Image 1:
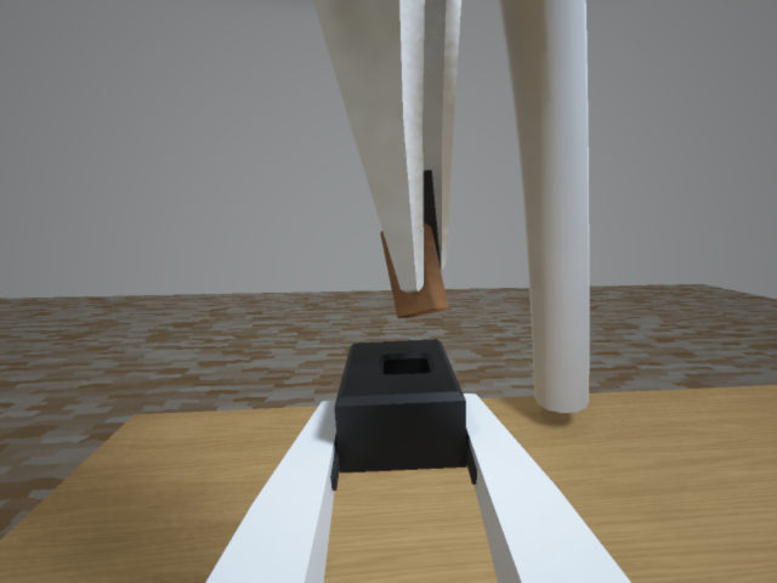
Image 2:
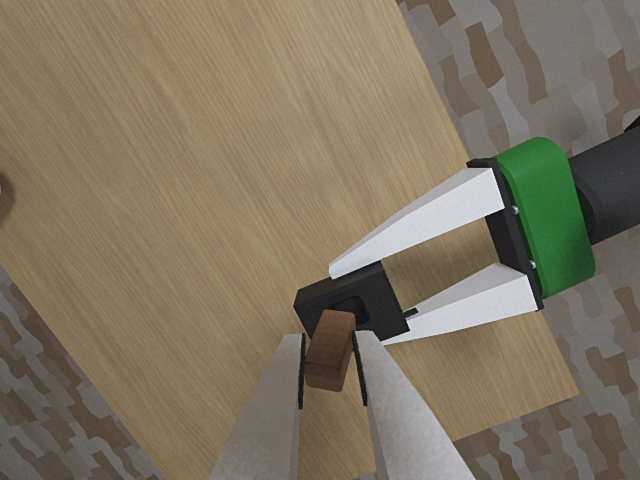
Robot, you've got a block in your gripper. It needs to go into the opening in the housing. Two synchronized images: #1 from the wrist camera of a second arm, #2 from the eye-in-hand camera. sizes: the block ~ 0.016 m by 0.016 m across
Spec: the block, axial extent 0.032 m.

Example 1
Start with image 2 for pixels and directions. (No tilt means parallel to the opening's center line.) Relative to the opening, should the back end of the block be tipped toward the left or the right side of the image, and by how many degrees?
Toward the right side, 14 degrees

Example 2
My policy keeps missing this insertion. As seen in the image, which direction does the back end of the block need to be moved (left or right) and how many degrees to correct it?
Right, 14 degrees

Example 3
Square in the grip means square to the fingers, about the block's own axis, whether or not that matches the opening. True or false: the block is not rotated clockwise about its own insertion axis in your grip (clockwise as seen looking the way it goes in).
True

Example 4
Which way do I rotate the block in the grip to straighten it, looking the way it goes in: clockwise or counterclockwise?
clockwise

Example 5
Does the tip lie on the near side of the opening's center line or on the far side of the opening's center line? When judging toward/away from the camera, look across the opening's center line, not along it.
near side

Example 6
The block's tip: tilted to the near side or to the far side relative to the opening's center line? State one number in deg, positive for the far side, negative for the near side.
-15

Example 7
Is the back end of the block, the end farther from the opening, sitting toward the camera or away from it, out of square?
Away from it

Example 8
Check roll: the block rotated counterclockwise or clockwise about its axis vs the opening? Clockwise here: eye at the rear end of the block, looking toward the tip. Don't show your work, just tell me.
clockwise

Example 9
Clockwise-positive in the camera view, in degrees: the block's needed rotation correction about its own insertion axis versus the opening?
-21°
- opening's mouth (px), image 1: (406, 363)
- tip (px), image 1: (423, 313)
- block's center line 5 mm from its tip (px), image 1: (421, 300)
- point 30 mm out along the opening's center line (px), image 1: (402, 281)
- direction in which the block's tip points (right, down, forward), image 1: [0.20, 0.97, -0.12]
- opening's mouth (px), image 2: (349, 315)
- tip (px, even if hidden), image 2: (339, 322)
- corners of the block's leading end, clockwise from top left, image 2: (323, 309), (354, 312), (355, 335), (326, 331)
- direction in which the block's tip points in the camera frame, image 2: [0.28, -0.51, 0.82]
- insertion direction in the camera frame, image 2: [0.06, -0.27, 0.96]
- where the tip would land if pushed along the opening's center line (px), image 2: (339, 306)
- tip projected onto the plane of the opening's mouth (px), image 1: (425, 359)

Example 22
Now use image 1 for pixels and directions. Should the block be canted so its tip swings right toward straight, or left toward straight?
Left

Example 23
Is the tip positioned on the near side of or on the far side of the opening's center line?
far side

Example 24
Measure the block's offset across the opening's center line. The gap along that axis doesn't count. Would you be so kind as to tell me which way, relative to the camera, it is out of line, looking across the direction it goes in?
Away from the camera
